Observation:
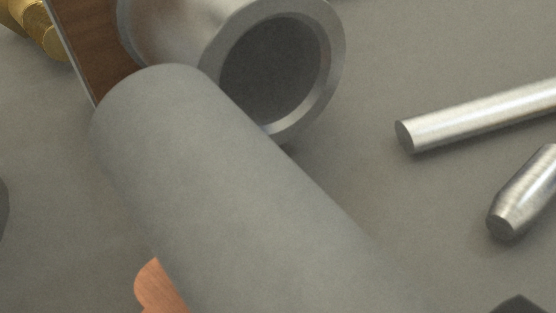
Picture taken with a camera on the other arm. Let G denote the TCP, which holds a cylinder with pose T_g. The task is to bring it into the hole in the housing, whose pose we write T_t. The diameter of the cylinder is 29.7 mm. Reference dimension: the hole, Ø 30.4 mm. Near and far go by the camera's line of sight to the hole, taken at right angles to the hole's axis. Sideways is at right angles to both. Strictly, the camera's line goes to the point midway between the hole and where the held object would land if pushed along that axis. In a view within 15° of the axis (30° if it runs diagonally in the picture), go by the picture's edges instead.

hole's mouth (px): [277, 78]
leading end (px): [158, 124]
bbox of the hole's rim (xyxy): [223, 20, 325, 129]
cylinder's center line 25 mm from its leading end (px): [217, 196]
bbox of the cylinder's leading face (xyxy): [88, 63, 219, 178]
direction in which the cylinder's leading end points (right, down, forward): [-0.61, -0.57, 0.55]
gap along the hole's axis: 3.0 mm
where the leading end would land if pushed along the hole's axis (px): [153, 117]
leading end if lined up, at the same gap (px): [283, 83]
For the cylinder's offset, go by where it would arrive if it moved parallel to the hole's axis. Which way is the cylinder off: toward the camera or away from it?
Toward the camera, 17.2 mm.
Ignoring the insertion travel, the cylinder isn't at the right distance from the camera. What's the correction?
Move it farther from the camera.
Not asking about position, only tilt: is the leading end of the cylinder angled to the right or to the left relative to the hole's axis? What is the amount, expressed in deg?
0.1° left
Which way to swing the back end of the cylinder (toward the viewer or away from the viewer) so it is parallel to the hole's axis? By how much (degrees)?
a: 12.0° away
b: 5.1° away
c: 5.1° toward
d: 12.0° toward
c
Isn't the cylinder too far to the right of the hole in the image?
No
